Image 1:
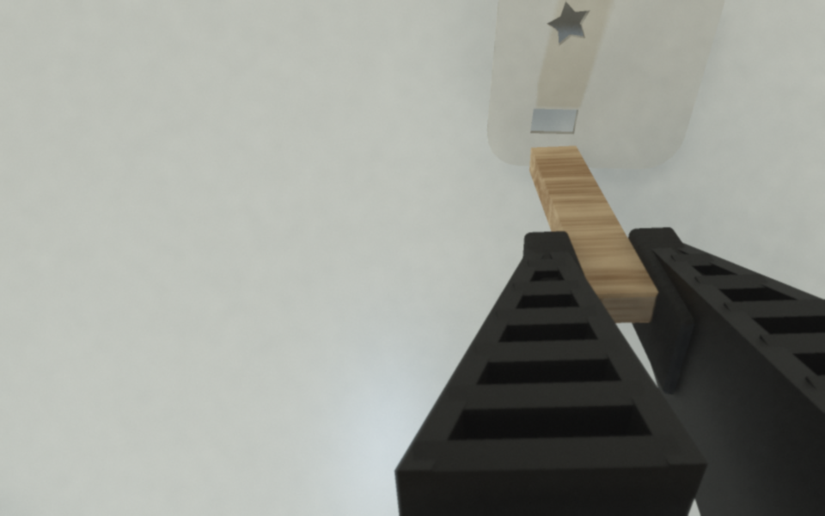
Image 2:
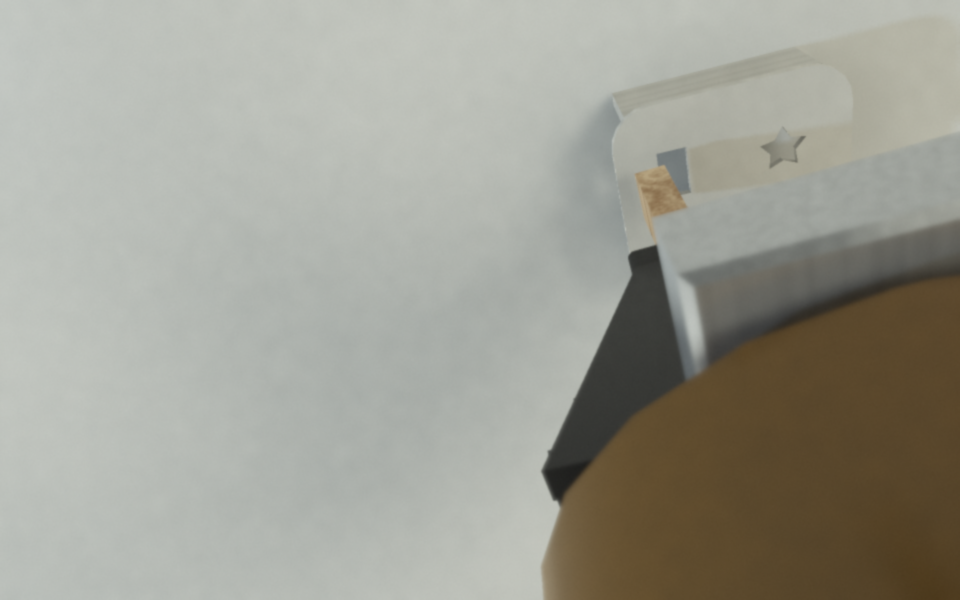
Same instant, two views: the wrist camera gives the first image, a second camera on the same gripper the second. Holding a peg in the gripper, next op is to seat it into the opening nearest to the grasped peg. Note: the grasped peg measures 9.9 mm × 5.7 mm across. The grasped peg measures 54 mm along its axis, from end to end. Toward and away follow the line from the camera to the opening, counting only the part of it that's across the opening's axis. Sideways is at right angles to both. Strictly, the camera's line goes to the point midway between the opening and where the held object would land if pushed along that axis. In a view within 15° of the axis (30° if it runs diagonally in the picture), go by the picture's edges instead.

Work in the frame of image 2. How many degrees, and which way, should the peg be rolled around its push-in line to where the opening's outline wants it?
3° clockwise.

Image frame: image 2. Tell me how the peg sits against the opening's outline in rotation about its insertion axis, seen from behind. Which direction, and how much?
Counterclockwise, 3 degrees

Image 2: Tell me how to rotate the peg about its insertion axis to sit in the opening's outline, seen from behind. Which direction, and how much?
Clockwise, 3 degrees

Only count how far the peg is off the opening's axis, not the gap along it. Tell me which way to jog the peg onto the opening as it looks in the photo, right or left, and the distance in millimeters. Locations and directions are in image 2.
Right, 5 millimeters
